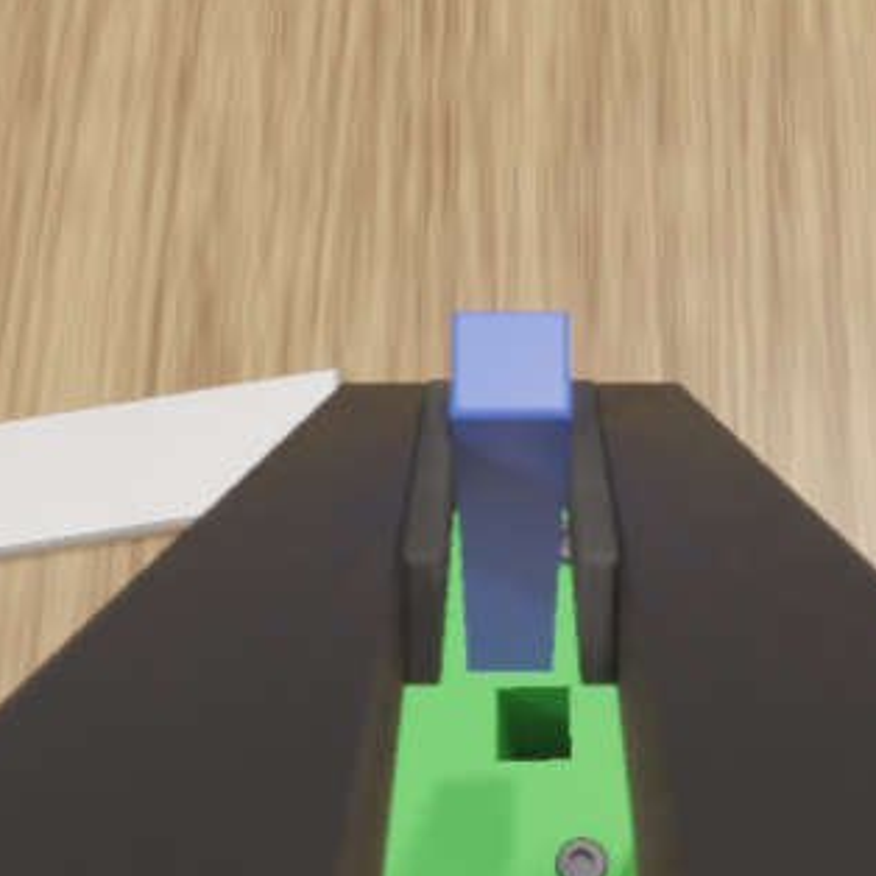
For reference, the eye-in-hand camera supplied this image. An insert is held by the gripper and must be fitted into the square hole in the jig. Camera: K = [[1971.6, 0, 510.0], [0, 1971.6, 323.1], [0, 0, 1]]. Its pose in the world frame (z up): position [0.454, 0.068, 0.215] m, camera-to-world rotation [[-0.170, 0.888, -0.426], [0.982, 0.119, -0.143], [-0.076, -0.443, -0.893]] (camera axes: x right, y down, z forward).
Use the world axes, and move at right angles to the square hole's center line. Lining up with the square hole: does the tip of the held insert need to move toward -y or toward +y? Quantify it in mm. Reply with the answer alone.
0.0 mm
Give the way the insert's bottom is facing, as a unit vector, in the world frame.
[0.03, -0.07, -1.00]
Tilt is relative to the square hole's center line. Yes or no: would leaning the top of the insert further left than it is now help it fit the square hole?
yes
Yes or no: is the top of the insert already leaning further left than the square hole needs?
no
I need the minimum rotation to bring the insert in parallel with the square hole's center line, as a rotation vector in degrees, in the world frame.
[4, 2, 0]
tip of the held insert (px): (509, 632)
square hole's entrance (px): (532, 723)
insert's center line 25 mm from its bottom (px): (510, 523)
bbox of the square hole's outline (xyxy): [495, 685, 571, 762]
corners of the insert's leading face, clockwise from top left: (467, 591), (552, 591), (552, 673), (466, 673)
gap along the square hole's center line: 29.2 mm
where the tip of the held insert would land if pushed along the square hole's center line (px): (532, 723)
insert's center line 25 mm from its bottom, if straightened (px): (483, 528)
